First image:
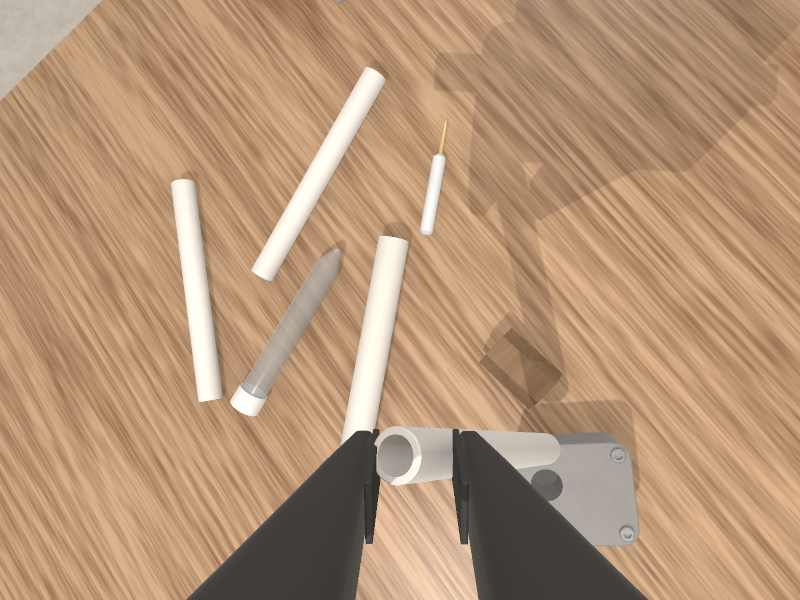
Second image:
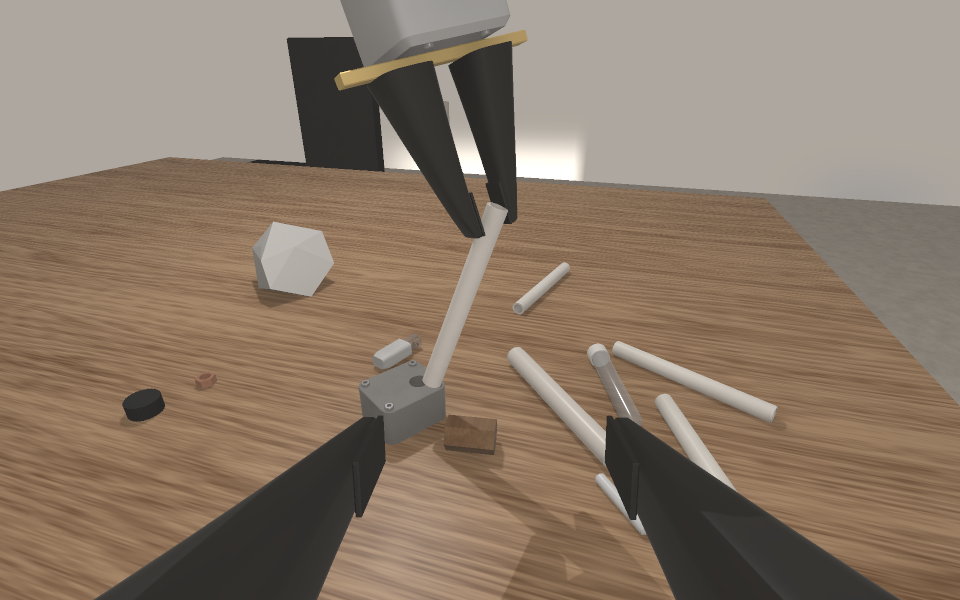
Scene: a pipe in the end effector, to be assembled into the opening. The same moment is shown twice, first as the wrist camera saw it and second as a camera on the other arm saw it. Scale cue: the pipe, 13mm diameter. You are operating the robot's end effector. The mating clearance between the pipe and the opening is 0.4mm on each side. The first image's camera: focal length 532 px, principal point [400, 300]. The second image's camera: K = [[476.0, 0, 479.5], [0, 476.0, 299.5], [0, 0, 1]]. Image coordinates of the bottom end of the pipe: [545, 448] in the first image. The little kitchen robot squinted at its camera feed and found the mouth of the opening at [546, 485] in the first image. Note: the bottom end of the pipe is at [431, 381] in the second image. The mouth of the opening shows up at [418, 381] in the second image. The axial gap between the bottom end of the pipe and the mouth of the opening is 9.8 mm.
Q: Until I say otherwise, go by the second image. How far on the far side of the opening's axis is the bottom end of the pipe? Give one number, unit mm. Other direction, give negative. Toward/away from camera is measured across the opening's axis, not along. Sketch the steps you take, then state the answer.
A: The second image: tip at [431, 381], opening at [418, 381]
The first image: tip at [545, 448], opening at [546, 485]
Let g be the gap along the axis, d the offset away from the second image's camera, and s the offset to the right in the second image
s ≈ 9.0 mm
In the second image it looks -1.2 mm out along the axis: 0.81 g + 0.59 d - 0.01 s = -1.2
In the first image it looks 2.4 mm across the axis (right is positive): -0.62 d - 0.79 s = 2.4
Solving: g = 9.8 mm, d = -15.3 mm
Answer: -15.3
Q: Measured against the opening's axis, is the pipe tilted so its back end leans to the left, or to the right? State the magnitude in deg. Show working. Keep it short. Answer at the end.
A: Tip at [431, 381]
50 mm back along its center line: [455, 319]
If it were straight, that would be at [428, 317]
The difference has a component of 26.6 px to the right
At about 1.57 px/mm, that's 26.6 / 1.57 = 16.9 mm
Its back end leans asin(16.9 / 50) = 20° that way, so its tip points to the left
Answer: Right, 20°
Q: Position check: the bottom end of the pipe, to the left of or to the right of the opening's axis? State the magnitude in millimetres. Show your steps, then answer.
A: Tip at [431, 381], opening at [418, 381]
Gap along the axis ≈ 9.8 mm
Pushed straight in, it lands at [432, 393]
Its miss has a component of 12.8 px to the right
Scale that way ≈ 1.43 px/mm
Offset = 12.8 / 1.43 = 9.0 mm
Answer: Right, 9.0 mm
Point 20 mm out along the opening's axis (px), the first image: [549, 497]
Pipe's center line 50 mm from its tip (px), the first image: [506, 450]
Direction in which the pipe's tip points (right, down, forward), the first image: [0.50, 0.22, 0.84]
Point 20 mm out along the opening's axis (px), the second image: [417, 357]
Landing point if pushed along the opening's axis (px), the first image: [543, 444]
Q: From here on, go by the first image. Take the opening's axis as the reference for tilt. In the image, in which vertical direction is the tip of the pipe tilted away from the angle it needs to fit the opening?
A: Down
